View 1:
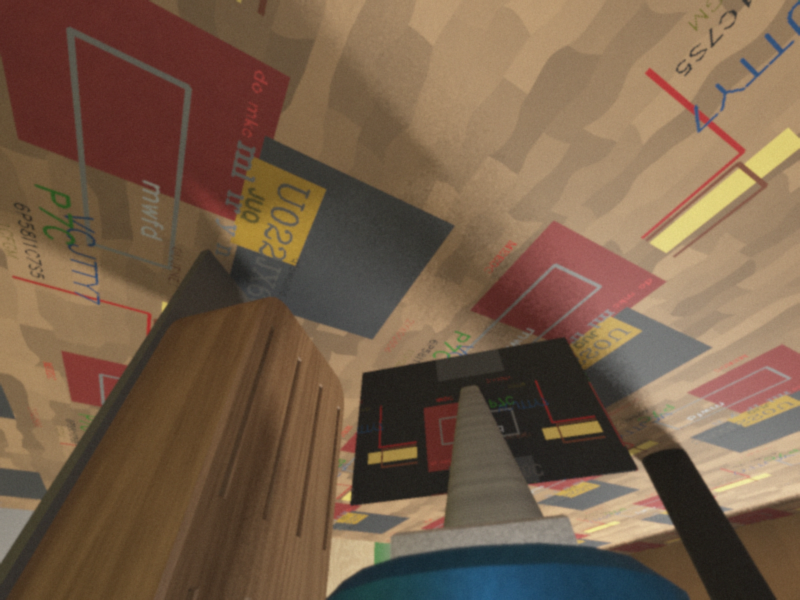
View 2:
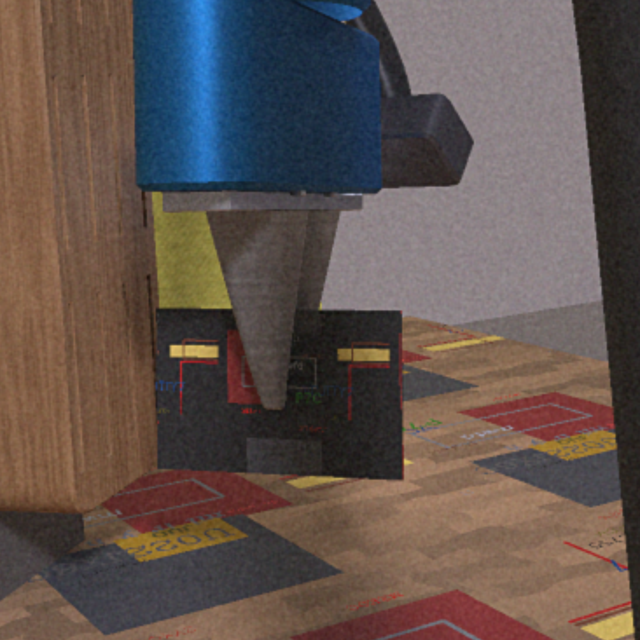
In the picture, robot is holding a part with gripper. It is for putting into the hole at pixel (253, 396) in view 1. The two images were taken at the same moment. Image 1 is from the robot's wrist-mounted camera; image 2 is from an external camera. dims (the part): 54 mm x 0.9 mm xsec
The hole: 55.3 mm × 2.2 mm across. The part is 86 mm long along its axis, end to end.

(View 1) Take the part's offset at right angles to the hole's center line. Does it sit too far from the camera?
Yes.
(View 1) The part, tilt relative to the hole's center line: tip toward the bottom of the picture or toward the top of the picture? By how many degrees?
Up, 1°
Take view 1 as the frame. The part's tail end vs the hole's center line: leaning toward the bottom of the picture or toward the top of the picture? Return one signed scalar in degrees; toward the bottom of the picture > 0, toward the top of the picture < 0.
1
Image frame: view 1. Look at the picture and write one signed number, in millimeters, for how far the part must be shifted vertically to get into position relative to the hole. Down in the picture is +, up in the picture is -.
-16.3 mm
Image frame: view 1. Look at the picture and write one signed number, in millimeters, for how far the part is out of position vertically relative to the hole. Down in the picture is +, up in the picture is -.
+16.3 mm
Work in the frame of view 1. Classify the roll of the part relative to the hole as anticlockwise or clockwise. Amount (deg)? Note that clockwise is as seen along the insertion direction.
Clockwise, 6°
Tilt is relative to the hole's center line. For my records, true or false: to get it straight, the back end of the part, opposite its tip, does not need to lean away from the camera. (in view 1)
True
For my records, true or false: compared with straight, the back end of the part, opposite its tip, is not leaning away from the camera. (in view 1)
False
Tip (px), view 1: (357, 428)
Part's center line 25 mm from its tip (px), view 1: (422, 418)
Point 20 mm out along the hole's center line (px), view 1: (314, 384)
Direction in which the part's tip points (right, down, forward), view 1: [-0.97, 0.20, 0.14]
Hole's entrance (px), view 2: (153, 350)
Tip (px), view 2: (156, 388)
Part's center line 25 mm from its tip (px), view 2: (225, 390)
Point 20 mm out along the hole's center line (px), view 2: (204, 350)
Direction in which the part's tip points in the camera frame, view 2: [-0.96, 0.01, 0.29]
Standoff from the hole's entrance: 18.5 mm
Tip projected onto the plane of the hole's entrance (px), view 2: (106, 387)
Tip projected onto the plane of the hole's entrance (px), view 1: (312, 436)
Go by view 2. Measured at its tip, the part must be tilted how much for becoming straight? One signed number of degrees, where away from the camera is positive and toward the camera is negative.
-2°
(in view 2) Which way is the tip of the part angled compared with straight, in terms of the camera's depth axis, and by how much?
Away from the camera, 2°
